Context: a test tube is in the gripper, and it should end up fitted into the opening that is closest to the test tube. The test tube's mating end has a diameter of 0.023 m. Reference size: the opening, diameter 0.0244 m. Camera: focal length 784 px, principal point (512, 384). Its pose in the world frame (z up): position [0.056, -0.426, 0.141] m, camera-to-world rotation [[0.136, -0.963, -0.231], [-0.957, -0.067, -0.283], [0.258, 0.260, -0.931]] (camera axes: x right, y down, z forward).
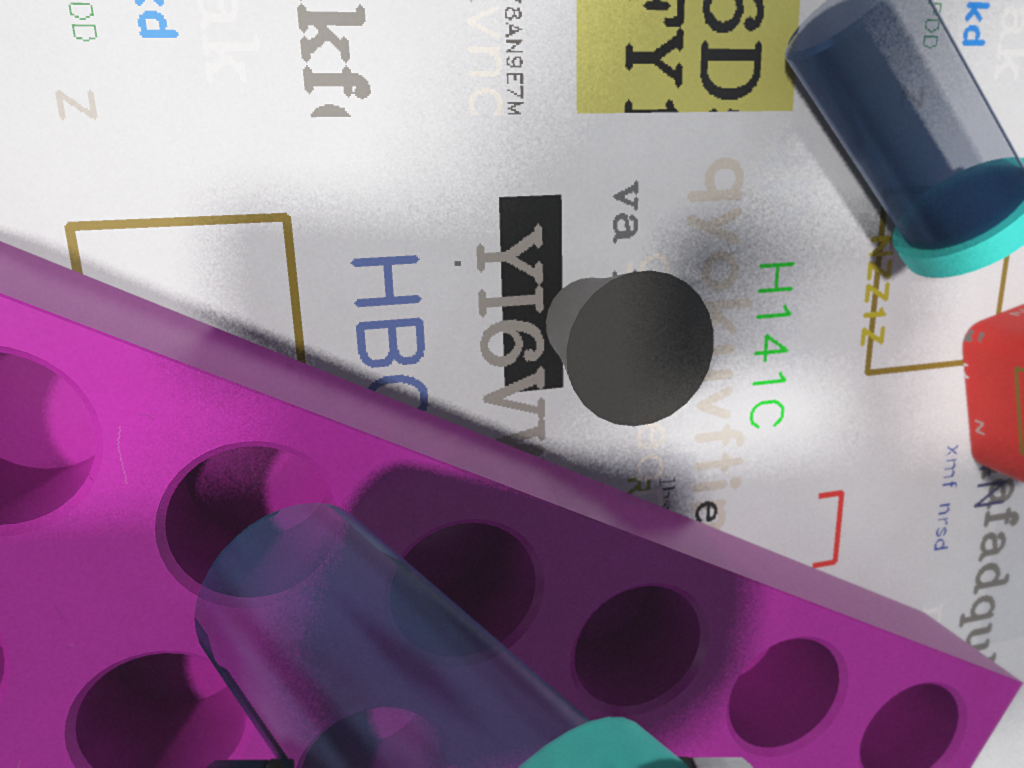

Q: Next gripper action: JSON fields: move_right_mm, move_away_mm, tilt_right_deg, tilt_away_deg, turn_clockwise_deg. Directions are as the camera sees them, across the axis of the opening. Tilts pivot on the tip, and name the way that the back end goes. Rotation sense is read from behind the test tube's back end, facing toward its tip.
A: {"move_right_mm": -4.7, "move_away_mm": 2.5, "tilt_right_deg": -26, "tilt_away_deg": -4, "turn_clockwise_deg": 0}
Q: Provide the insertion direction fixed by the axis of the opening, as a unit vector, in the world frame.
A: [0.00, 0.00, -1.00]
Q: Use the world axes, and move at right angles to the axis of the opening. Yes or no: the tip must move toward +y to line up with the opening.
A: yes
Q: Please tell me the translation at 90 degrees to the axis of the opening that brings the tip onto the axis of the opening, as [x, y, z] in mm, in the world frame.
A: [-2.5, 4.7, 0.0]
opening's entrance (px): (253, 527)
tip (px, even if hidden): (286, 585)
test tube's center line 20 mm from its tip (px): (372, 680)
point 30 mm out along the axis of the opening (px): (240, 642)
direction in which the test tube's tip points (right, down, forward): [-0.65, -0.32, 0.69]
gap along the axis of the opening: 2.17 cm
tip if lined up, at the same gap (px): (244, 604)
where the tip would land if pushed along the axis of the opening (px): (288, 512)
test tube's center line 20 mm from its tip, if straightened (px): (284, 686)
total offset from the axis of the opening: 0.53 cm
